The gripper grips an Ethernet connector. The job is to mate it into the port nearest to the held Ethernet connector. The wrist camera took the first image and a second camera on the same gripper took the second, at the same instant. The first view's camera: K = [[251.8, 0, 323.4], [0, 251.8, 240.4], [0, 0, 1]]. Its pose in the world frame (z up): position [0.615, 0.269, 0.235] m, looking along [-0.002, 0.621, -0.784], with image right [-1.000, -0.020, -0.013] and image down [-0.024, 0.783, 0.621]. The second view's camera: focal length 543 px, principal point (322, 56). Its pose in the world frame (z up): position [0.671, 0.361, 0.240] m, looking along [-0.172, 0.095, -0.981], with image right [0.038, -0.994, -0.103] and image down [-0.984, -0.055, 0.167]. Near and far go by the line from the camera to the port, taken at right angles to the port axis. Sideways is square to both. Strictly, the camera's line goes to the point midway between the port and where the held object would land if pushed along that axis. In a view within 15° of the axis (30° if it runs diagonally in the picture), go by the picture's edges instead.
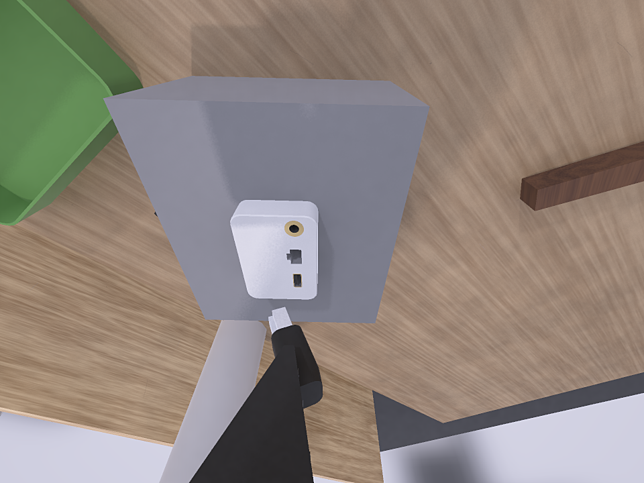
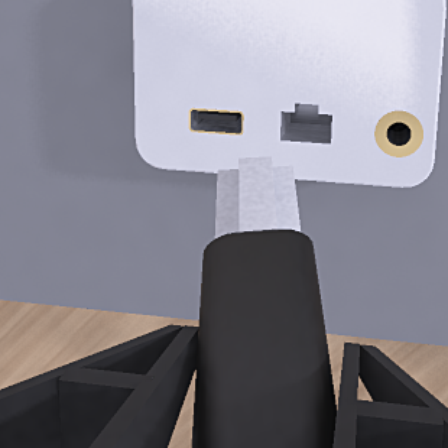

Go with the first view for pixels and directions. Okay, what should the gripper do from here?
Tilt the Ethernet connector's rear end 19° to the left and 19° away from the viewer, pivoting on its tip. Shift the Ethernet connector 4 mm to the right and 3 mm toward the viewer. Then slide it straight in.
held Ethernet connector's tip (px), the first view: (279, 317)
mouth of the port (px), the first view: (295, 256)
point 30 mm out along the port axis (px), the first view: (290, 294)
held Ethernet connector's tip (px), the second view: (255, 182)
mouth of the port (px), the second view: (306, 127)
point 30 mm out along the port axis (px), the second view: (284, 176)
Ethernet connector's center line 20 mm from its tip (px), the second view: (260, 295)
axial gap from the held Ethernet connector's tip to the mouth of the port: 43 mm
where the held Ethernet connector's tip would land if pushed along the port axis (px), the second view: (296, 110)
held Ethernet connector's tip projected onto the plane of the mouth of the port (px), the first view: (289, 259)

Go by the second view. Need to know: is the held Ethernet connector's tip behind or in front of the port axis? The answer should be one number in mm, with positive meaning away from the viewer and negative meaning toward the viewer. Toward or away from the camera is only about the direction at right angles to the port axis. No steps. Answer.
-3
